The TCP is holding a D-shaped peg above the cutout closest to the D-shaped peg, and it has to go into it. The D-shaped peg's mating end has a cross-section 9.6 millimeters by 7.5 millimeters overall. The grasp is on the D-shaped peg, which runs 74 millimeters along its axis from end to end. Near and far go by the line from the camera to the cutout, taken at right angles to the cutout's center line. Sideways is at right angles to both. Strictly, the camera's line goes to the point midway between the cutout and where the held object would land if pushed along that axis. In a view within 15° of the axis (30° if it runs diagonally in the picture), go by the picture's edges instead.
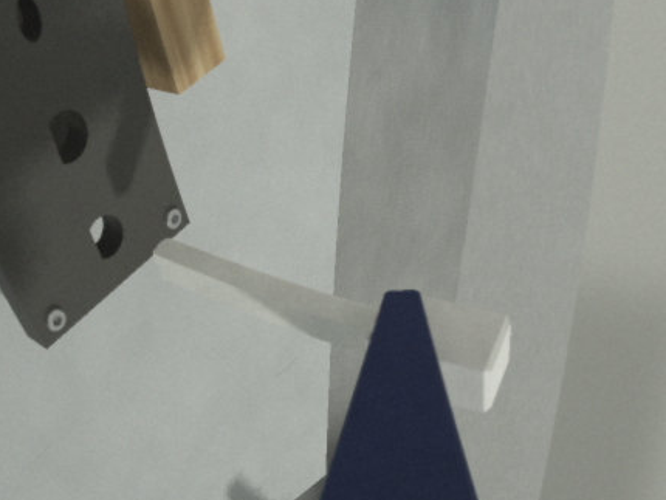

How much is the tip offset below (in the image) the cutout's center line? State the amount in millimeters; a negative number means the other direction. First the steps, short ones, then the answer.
Tip at (163, 258), cutout at (106, 237)
Gap along the axis ≈ 18.9 mm
Pushed straight in, it lands at (108, 234)
Its miss has a component of 3.1 px toward the top of the picture
Scale that way ≈ 4.14 px/mm
Offset = 3.1 / 4.14 = 0.7 mm
Answer: -0.7

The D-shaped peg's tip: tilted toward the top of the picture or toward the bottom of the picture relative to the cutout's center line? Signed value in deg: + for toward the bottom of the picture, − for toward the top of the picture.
0

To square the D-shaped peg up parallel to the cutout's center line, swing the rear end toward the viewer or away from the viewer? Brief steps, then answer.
Tip at (163, 258)
50 mm back along its center line: (372, 332)
If it were straight, that would be at (363, 328)
The difference has a component of 11.8 px away from the viewer
At about 2.35 px/mm, that's 11.8 / 2.35 = 5.0 mm
Its rear end leans asin(5.0 / 50) = 6° that way, so its tip points toward the viewer
Answer: Toward

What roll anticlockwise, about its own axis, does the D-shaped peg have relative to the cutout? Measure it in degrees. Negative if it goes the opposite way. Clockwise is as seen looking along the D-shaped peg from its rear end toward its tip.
+1

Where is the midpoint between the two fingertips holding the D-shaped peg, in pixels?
(406, 325)

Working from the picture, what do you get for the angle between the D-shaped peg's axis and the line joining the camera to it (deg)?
54°

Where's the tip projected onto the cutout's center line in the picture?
(161, 260)
